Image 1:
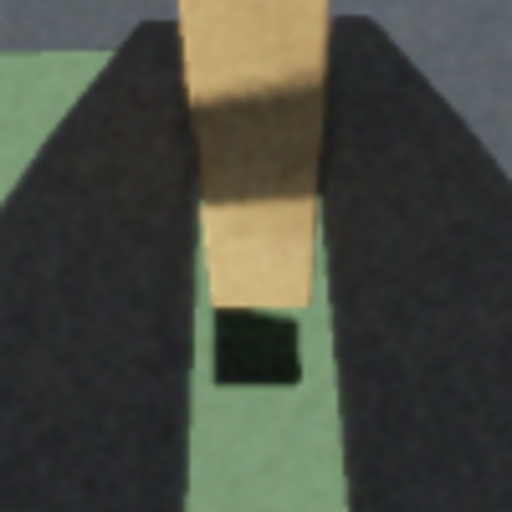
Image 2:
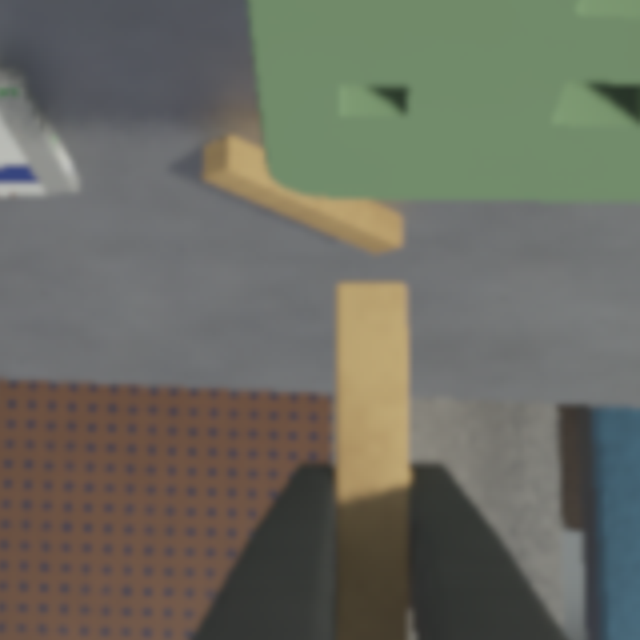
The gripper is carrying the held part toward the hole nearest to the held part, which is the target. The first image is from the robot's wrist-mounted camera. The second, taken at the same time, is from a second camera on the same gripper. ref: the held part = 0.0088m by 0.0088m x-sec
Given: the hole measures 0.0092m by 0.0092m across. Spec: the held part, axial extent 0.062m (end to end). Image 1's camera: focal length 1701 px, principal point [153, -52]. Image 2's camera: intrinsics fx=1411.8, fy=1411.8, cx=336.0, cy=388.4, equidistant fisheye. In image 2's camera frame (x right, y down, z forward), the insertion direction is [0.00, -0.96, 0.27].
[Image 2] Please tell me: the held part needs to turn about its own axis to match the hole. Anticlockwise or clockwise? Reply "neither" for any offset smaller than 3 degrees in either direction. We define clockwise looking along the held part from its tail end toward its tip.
neither
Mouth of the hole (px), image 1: [256, 342]
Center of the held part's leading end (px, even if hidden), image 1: [261, 260]
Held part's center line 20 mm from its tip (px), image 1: [259, 180]
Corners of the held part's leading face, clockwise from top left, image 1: [217, 220], [303, 218], [306, 302], [218, 303]
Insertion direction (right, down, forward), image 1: [0.06, 0.48, 0.88]
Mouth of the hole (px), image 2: [374, 101]
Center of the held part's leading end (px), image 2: [370, 292]
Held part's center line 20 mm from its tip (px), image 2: [371, 445]
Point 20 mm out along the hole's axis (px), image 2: [375, 239]
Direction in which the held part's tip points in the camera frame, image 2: [0.00, -0.96, 0.27]
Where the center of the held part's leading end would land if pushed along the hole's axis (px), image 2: [368, 100]
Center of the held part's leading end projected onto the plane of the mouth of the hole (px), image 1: [263, 345]

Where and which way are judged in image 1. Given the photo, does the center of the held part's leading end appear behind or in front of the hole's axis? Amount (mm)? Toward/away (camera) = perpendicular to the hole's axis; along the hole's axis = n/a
0.3 mm in front

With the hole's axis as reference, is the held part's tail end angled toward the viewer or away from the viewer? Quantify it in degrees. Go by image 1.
0 degrees
